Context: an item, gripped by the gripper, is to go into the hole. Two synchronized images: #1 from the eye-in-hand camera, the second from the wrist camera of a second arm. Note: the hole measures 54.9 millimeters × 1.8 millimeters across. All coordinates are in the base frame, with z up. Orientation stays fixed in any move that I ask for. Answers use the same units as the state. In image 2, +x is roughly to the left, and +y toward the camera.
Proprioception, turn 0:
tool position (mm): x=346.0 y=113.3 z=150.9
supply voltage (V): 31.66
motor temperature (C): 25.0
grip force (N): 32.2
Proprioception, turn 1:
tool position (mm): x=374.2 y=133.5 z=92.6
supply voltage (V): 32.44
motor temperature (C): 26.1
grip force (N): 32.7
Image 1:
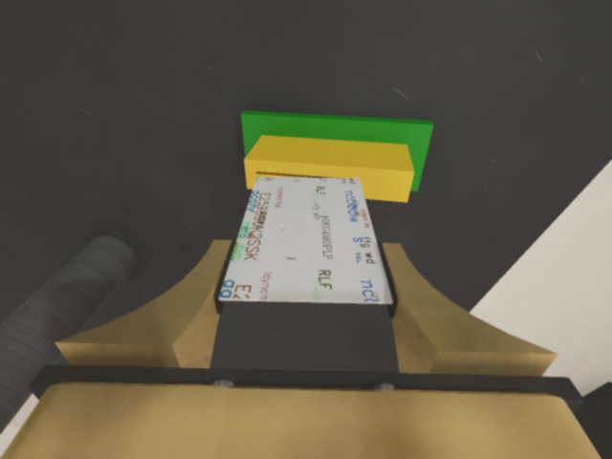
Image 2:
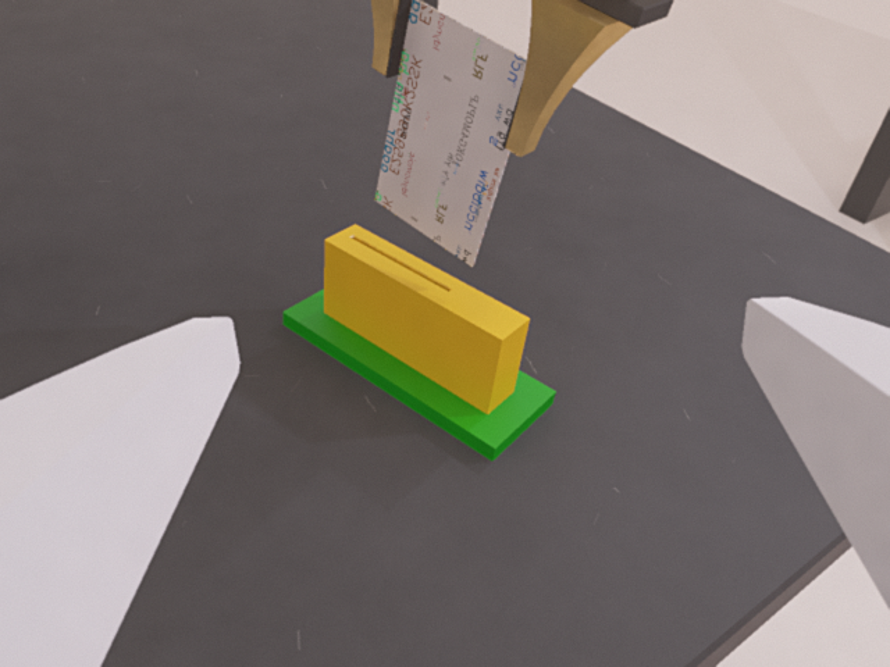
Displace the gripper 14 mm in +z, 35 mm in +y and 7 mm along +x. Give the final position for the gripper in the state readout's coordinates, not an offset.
x=381.2 y=168.5 z=106.6

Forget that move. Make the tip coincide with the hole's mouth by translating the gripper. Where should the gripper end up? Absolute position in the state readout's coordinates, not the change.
x=382.5 y=136.6 z=78.1
